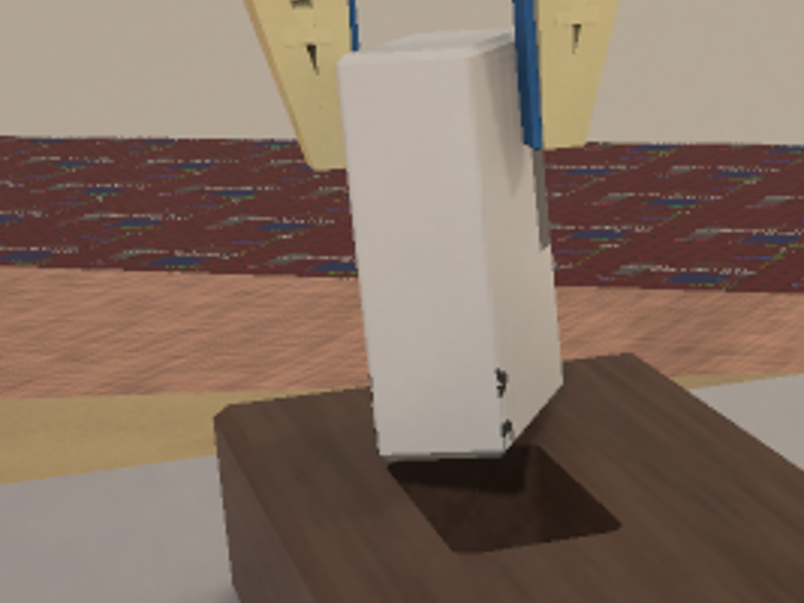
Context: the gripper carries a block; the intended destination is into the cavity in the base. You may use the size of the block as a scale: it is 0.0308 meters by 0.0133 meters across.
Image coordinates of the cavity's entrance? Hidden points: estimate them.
x=498, y=494

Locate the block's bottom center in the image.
x=476, y=423

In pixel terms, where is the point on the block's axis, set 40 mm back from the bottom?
x=439, y=43

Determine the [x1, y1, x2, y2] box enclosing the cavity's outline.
[382, 441, 628, 556]

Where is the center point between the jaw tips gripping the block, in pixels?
x=447, y=154

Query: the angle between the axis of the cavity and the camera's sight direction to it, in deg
73°

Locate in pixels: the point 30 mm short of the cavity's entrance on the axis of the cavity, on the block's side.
x=473, y=189

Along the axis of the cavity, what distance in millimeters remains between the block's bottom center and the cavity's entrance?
1.6 mm

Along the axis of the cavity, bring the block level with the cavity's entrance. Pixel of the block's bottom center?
x=477, y=438

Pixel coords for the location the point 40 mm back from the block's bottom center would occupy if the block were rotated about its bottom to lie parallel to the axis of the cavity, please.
x=444, y=44

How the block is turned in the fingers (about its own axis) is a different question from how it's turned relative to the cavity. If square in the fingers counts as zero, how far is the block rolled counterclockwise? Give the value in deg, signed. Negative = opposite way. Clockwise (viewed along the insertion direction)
-26

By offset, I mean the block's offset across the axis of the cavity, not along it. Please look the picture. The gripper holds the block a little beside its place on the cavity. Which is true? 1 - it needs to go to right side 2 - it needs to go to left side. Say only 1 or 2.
1

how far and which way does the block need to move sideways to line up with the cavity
1.6 mm right

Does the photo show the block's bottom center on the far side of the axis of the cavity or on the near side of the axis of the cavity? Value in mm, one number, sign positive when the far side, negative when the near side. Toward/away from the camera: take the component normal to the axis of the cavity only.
21.3

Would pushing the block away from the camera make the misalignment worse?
Yes

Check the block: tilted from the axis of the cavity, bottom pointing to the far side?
no

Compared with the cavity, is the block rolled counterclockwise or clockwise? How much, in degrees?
clockwise, 26°

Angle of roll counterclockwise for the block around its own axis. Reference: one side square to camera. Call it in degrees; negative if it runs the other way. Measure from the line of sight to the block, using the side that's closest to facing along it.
-14
